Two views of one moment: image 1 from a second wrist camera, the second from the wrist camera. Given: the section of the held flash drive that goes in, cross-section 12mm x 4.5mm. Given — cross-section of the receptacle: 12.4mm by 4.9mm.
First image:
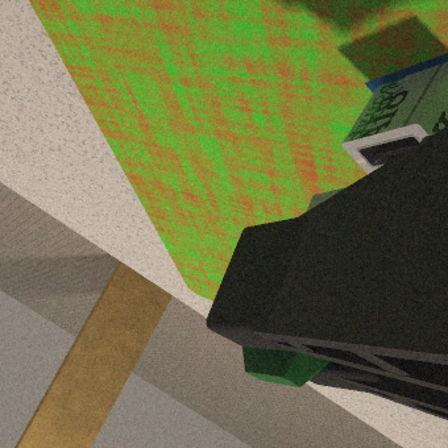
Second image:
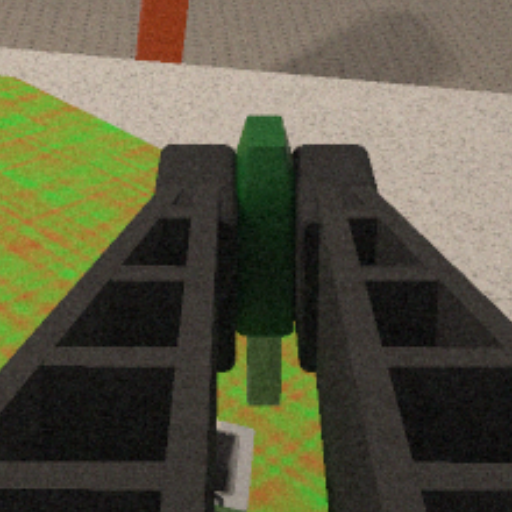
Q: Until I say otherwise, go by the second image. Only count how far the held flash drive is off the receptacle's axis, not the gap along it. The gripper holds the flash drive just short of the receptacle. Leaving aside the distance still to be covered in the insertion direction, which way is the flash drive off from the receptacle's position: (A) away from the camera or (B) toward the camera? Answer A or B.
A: A
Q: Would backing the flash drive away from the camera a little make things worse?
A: Yes
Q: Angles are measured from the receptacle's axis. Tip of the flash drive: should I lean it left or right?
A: Left.
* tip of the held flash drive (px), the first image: [343, 194]
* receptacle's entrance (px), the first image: [392, 151]
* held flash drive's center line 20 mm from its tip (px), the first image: [305, 292]
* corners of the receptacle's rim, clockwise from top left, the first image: [357, 149], [413, 135], [429, 154], [372, 166]
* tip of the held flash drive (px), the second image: [263, 381]
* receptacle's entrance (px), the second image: [216, 460]
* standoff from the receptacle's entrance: 13.7 mm
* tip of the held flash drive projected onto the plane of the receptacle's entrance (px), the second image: [242, 463]
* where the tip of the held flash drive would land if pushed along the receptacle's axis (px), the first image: [377, 139]
